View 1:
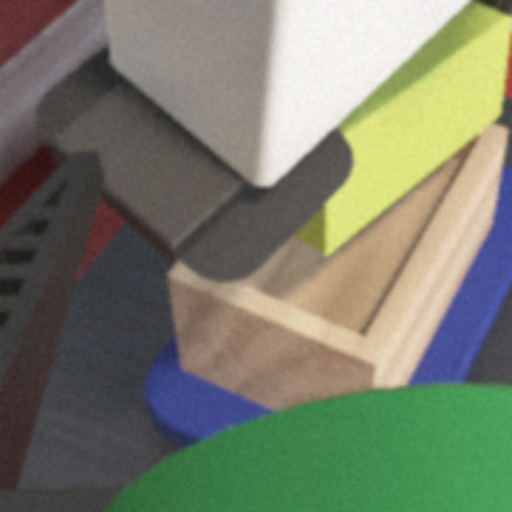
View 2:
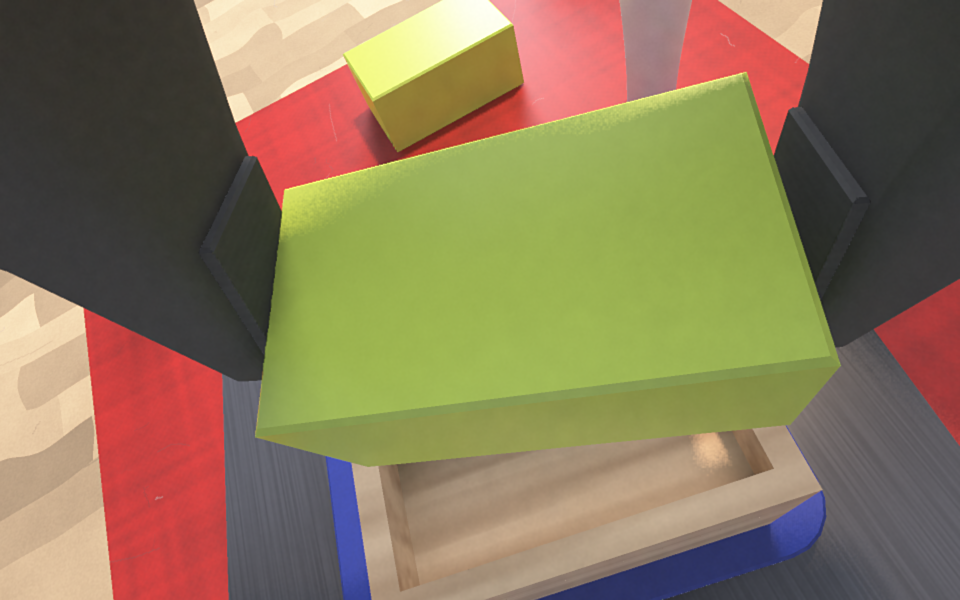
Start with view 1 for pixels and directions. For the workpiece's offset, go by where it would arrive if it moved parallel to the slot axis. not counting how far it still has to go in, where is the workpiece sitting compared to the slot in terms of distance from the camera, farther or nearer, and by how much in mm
nearer, 5.9 mm
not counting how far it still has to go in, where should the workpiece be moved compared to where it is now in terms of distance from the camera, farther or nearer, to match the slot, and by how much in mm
farther, 5.9 mm
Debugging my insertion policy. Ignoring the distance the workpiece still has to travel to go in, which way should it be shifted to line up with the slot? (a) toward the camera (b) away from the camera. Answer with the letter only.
b
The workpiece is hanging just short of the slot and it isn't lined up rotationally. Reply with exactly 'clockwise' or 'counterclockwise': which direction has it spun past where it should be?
clockwise
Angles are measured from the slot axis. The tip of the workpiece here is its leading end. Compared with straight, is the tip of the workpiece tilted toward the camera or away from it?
The tip is tilted 8° toward the camera.
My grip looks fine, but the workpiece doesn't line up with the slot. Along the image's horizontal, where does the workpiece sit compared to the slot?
To the right of it.
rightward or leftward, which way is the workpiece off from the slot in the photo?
rightward
